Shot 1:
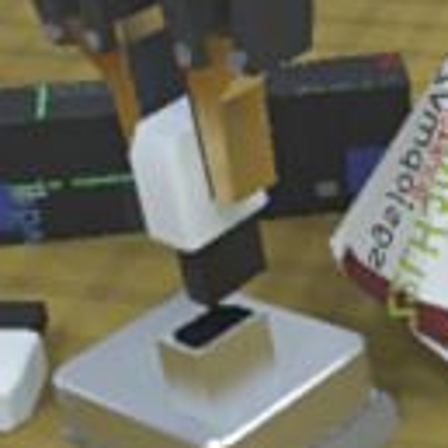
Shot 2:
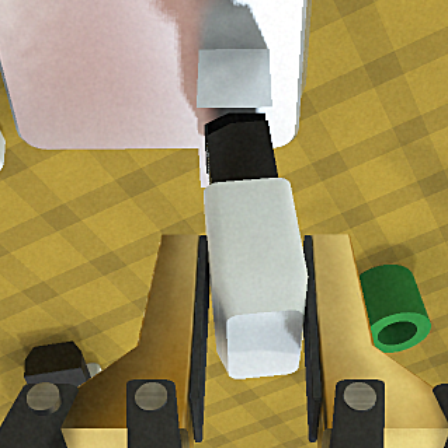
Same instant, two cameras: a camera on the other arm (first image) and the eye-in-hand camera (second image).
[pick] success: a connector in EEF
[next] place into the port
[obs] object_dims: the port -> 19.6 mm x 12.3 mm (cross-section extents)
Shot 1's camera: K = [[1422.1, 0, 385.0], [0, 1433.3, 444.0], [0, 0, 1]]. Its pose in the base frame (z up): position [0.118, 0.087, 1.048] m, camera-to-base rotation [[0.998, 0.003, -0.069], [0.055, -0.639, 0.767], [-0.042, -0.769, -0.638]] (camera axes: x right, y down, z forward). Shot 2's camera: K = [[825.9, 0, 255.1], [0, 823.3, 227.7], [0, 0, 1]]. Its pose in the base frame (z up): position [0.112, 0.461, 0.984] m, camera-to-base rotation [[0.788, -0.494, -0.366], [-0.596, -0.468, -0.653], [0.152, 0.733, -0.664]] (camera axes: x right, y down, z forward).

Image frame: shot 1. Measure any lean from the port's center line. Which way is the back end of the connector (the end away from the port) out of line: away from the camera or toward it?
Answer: Toward it
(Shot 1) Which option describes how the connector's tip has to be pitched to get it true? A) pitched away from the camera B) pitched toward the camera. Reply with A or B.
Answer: B
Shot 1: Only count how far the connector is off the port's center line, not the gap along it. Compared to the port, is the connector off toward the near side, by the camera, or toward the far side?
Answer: Toward the far side, 3 mm.
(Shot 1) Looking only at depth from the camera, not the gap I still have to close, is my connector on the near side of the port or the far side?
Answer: It's on the far side.
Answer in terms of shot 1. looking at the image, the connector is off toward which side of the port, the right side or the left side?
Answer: the right side
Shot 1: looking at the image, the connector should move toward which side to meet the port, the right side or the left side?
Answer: the left side
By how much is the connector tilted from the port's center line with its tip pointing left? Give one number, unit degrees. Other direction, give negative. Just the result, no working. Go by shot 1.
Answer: 1
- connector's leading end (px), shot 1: [221, 282]
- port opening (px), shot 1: [210, 324]
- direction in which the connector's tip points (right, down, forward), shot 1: [0.10, 0.76, 0.65]
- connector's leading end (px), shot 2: [237, 157]
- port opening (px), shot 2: [234, 149]
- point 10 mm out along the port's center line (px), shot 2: [235, 183]
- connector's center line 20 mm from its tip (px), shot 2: [248, 236]
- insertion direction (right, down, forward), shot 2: [-0.02, -0.74, 0.67]
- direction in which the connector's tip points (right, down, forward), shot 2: [-0.11, -0.77, 0.63]
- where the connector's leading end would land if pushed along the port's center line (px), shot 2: [237, 128]
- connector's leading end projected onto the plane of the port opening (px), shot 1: [229, 314]
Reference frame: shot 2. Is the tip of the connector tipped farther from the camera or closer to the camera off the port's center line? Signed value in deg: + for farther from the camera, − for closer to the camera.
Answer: -3
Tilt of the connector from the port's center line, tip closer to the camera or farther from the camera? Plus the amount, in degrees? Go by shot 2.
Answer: 3° closer
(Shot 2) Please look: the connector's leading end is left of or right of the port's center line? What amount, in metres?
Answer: 0.001 m right
